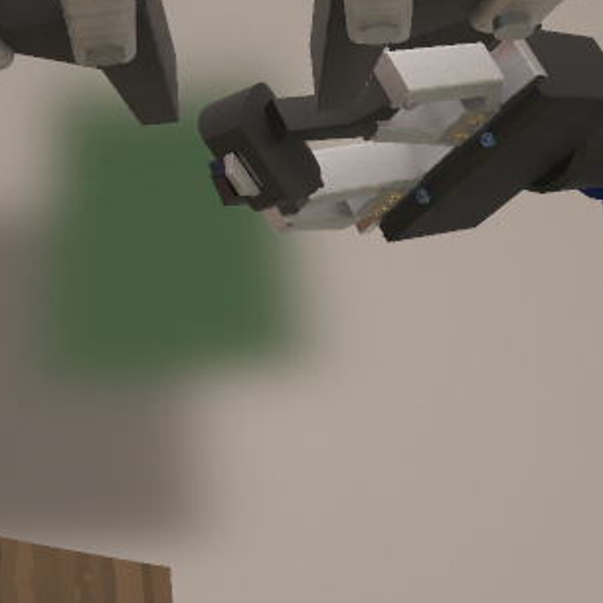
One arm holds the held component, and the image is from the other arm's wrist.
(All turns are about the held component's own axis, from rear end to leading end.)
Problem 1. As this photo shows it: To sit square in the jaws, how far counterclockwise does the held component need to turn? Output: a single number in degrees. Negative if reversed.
24
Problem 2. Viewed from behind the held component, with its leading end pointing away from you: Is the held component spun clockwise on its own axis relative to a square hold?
no
